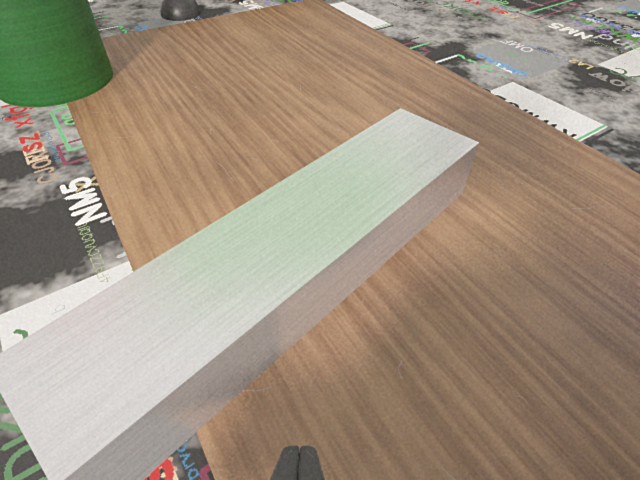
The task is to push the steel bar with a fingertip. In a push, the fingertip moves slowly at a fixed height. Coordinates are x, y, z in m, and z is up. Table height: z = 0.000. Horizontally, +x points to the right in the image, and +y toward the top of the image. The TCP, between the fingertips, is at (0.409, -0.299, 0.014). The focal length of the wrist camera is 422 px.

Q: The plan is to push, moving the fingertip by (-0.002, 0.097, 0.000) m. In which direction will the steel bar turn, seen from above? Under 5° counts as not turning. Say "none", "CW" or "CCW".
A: none

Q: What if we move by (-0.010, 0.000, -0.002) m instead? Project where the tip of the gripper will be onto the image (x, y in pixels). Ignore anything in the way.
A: (261, 458)

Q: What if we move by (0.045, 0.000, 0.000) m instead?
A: (469, 456)
